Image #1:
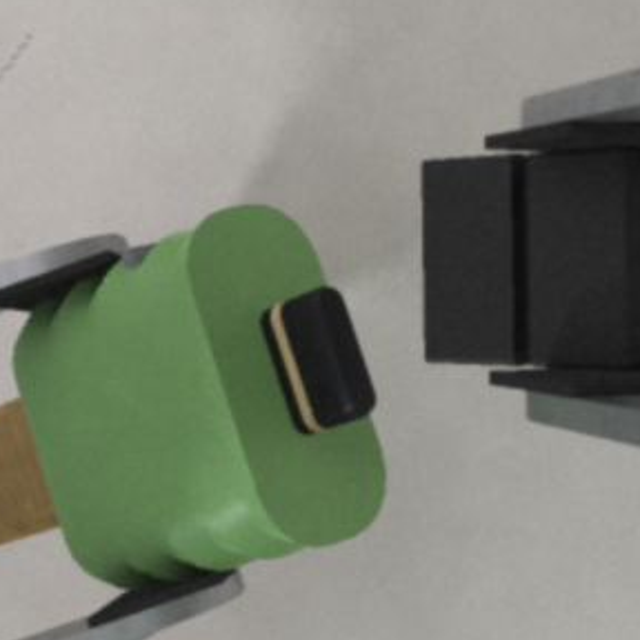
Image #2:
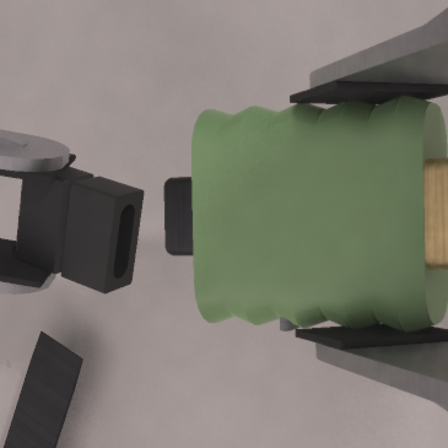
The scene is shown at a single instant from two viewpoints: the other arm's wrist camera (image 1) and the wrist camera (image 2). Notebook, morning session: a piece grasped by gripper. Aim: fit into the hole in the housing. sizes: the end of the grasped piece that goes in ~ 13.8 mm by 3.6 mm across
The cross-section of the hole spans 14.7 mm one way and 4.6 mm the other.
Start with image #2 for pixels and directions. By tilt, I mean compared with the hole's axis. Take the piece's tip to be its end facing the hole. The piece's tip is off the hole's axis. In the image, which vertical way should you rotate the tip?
Up

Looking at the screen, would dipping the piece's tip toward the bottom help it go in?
No

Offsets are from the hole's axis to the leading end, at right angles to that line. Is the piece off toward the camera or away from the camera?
toward the camera

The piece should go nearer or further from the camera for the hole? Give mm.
Further, 6.0 mm.

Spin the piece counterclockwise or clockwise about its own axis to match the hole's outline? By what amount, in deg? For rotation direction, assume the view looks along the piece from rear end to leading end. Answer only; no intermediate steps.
9° counterclockwise
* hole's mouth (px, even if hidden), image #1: (452, 260)
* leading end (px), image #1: (348, 349)
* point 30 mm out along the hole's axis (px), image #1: (236, 264)
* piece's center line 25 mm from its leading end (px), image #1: (201, 404)
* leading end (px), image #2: (169, 216)
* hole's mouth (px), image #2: (124, 241)
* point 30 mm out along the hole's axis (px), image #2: (263, 291)
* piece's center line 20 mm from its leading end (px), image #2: (274, 215)
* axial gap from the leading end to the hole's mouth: 10.9 mm
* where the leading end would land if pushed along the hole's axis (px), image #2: (119, 200)
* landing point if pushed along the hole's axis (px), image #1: (433, 352)

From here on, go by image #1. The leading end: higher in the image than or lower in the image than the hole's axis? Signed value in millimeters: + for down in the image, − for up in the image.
8.8

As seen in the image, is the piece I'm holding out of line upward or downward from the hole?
downward

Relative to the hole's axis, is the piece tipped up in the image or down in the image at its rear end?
down

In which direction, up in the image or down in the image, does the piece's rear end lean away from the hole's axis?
down
